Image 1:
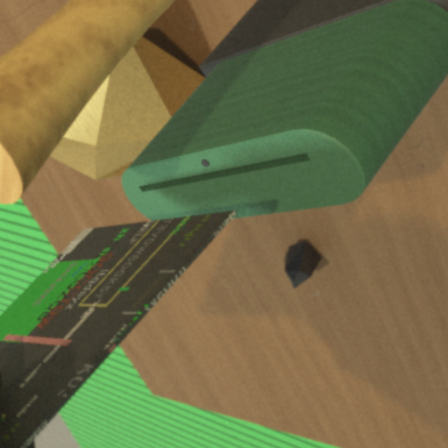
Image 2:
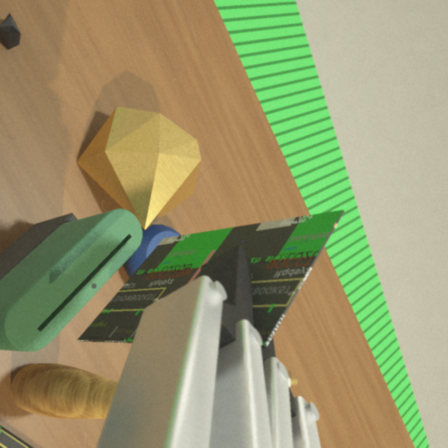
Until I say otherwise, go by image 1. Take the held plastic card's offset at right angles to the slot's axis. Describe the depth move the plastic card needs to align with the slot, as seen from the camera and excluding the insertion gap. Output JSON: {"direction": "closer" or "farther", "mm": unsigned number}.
{"direction": "farther", "mm": 2.4}
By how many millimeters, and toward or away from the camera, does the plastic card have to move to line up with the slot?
2.4 mm away from the camera.
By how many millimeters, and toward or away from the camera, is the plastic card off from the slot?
2.4 mm toward the camera.
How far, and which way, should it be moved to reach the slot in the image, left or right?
4.2 mm right
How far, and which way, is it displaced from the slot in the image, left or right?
4.2 mm left
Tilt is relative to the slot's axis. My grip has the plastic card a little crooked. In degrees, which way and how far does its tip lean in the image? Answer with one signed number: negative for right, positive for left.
-3°
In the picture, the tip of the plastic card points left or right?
right
